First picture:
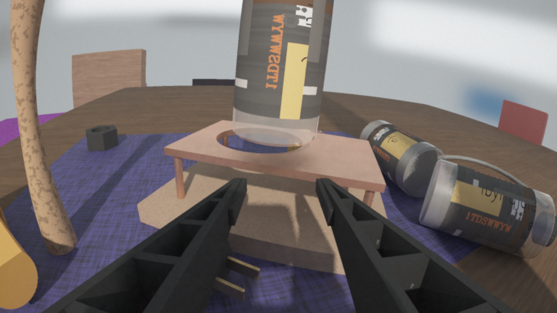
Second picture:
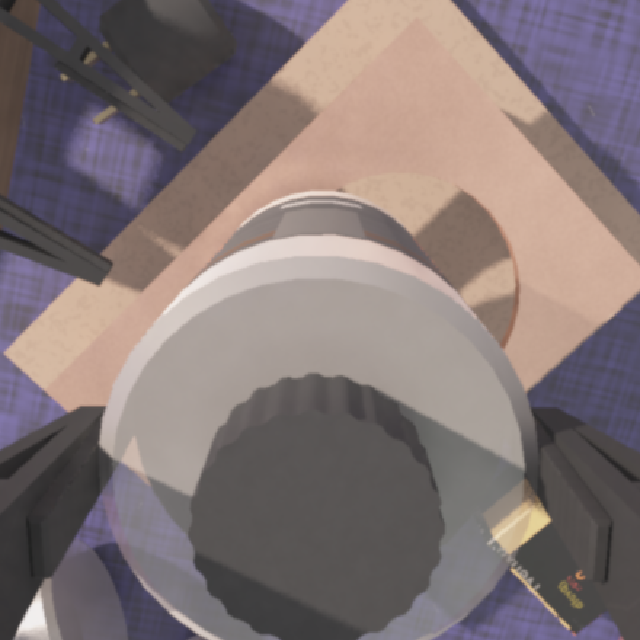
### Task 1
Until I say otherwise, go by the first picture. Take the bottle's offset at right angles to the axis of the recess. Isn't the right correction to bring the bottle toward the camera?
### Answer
No
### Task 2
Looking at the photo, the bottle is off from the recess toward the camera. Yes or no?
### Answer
Yes
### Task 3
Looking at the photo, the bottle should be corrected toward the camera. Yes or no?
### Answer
No
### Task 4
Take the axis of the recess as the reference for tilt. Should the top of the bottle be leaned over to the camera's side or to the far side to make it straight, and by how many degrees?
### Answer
To the far side, 2 degrees.
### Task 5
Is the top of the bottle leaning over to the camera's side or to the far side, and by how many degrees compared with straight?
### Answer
To the camera's side, 2 degrees.
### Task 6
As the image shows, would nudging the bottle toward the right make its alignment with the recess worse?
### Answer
Yes
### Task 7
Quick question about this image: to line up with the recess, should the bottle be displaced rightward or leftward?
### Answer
It should be displaced leftward.
